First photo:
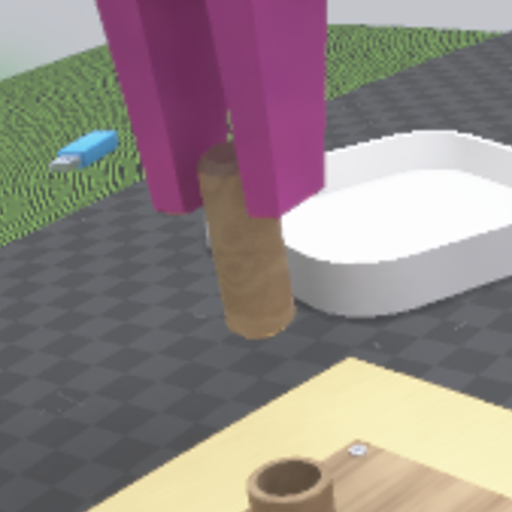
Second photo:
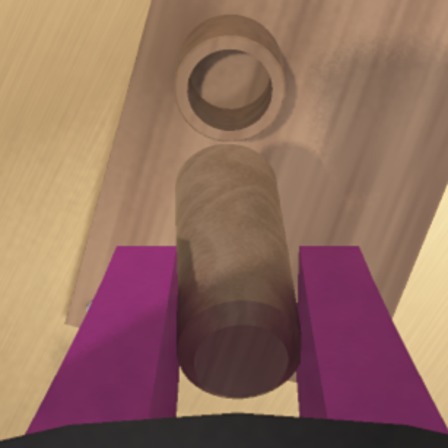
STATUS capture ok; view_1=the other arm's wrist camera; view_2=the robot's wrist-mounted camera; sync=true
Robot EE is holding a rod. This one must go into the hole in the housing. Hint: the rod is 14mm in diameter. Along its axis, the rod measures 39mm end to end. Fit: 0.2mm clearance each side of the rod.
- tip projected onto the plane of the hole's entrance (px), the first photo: (284, 480)
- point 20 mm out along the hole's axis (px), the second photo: (228, 131)
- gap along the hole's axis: 37.4 mm
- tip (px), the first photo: (262, 324)
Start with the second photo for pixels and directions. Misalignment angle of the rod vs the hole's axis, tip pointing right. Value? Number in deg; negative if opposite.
-3.2
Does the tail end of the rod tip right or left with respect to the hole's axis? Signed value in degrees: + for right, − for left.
3.2
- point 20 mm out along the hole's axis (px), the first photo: (276, 397)
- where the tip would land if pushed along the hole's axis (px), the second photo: (227, 96)
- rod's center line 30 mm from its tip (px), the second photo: (236, 313)
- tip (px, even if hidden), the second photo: (225, 181)
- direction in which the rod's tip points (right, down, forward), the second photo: [-0.05, -0.54, 0.84]
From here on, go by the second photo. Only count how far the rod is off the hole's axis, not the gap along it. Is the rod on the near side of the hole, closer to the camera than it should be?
No
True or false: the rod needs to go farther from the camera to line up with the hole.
False
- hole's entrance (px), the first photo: (288, 478)
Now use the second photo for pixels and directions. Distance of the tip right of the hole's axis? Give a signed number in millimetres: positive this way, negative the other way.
-0.3
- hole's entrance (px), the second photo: (229, 90)
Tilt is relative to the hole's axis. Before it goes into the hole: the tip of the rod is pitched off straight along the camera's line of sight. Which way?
Toward the lens
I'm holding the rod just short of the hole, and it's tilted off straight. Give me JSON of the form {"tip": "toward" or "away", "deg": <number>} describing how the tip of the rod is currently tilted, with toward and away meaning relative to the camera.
{"tip": "toward", "deg": 7.8}
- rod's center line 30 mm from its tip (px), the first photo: (239, 192)
